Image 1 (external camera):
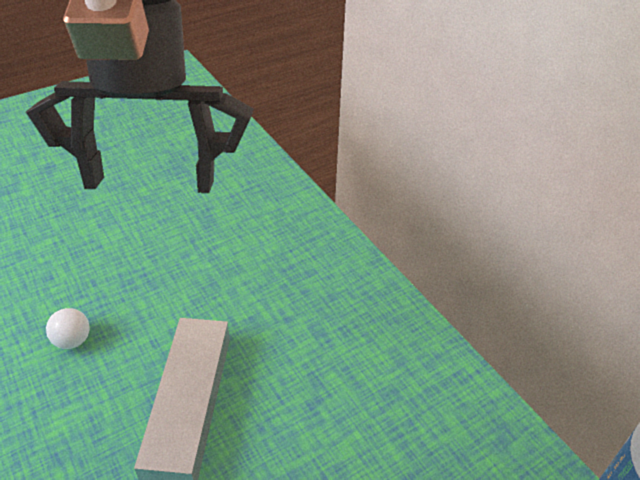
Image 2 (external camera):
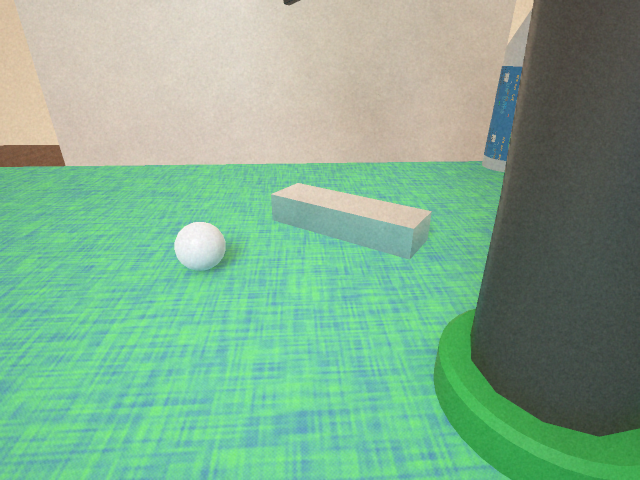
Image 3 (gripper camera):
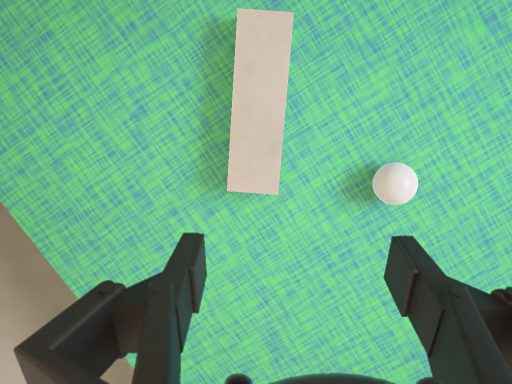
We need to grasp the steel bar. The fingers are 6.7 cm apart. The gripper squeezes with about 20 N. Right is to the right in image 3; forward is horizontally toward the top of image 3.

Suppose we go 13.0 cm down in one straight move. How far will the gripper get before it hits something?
All the way
